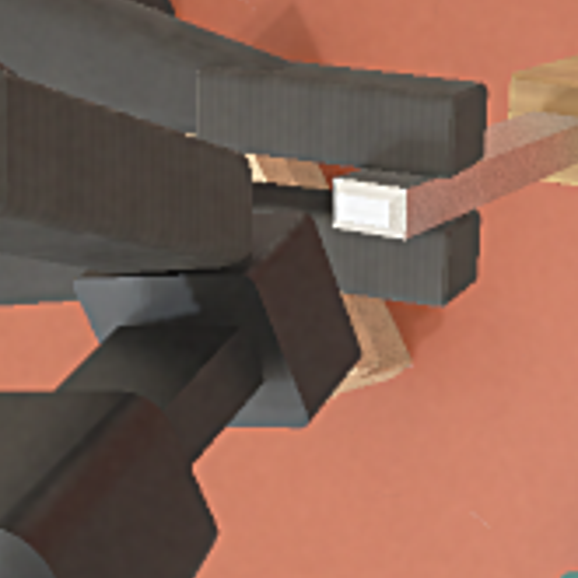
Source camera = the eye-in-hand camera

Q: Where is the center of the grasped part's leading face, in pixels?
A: (252, 288)
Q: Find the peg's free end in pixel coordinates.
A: (363, 210)
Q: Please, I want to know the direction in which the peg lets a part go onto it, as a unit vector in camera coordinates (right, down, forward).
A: [0.36, -0.31, 0.88]
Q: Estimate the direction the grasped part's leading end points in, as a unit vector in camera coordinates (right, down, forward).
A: [0.36, -0.60, 0.72]
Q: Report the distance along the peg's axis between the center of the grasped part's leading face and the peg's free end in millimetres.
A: 31.2 mm
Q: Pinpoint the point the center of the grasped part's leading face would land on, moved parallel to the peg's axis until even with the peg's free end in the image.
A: (431, 213)
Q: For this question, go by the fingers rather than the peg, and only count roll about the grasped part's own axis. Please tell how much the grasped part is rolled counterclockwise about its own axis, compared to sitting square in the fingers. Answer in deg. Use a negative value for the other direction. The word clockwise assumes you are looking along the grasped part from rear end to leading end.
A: -2
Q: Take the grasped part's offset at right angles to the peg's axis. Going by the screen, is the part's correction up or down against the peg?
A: The correction is up on the screen.
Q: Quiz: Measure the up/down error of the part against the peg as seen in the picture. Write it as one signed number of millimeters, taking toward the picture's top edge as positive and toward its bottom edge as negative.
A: -2.5 mm
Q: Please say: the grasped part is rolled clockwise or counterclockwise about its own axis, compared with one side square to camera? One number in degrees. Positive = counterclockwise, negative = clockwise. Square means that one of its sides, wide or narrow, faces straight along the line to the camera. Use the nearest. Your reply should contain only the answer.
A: -35
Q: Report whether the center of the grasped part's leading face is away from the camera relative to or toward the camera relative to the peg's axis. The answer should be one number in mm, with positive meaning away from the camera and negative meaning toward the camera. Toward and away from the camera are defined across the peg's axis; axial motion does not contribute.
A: -6.6
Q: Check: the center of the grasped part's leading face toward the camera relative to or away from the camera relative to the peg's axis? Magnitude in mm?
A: toward, 6.6 mm
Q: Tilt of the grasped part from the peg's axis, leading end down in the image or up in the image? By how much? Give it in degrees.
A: up, 17°
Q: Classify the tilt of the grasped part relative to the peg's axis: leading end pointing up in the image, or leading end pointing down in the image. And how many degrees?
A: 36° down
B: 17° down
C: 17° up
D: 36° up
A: C
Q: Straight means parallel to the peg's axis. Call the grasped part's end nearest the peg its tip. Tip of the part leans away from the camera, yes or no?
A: No
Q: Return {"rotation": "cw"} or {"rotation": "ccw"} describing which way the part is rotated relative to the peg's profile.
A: {"rotation": "ccw"}
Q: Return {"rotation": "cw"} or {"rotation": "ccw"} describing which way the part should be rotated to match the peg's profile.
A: {"rotation": "cw"}
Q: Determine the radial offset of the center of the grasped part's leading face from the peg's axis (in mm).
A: 7.1 mm
